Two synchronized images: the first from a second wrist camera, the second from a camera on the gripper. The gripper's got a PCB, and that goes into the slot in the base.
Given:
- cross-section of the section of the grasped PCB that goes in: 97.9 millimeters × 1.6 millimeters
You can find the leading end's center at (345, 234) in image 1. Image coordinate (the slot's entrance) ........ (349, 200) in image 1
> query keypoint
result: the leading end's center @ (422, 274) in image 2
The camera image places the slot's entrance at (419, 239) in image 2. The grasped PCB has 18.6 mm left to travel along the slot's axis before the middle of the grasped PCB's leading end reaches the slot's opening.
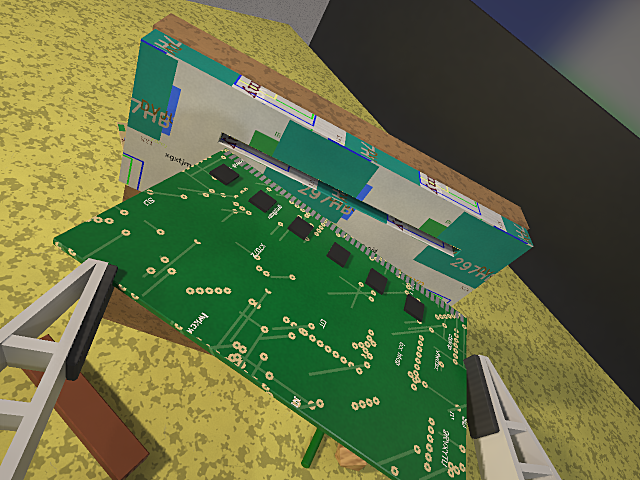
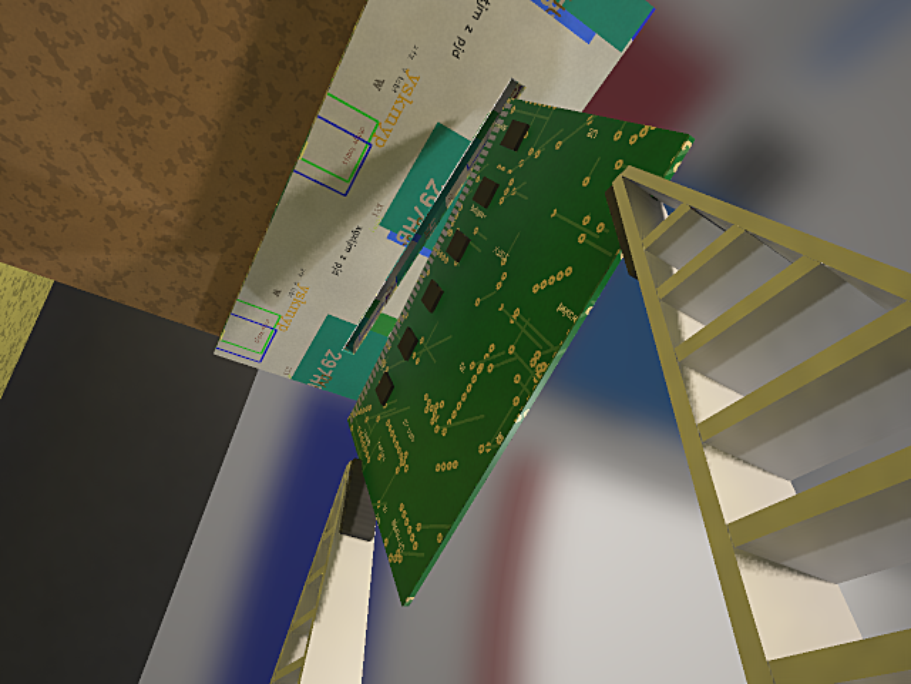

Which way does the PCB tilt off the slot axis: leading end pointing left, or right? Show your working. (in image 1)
Leading end at (345, 234)
50 mm back along its center line: (287, 335)
If it were straight, that would be at (333, 375)
The difference has a component of 47.5 px left
At about 4.29 px/mm, that's 47.5 / 4.29 = 11.1 mm
Its tail end leans asin(11.1 / 50) = 13° that way, so its leading end points right
Answer: Right
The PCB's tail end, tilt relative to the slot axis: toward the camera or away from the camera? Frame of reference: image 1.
Toward
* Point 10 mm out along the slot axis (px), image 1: (347, 218)
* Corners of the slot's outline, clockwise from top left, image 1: (223, 133), (459, 250), (452, 255), (220, 142)
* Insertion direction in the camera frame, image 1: [0.11, -0.69, 0.72]
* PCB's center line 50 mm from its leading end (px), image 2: (495, 365)
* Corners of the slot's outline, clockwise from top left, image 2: (510, 80), (523, 89), (353, 353), (343, 349)
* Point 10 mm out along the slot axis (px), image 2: (420, 257)
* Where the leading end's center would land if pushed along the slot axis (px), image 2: (419, 239)
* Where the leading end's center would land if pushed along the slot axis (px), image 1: (348, 200)
